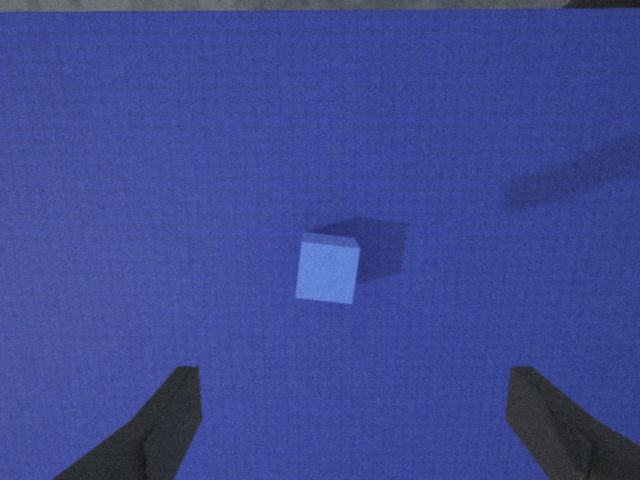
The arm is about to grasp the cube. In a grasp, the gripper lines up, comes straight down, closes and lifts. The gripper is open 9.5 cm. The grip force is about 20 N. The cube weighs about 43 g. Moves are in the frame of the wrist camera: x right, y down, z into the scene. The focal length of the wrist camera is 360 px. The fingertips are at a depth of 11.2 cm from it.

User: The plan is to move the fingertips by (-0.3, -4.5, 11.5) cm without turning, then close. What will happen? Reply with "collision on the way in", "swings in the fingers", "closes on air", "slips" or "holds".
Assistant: holds
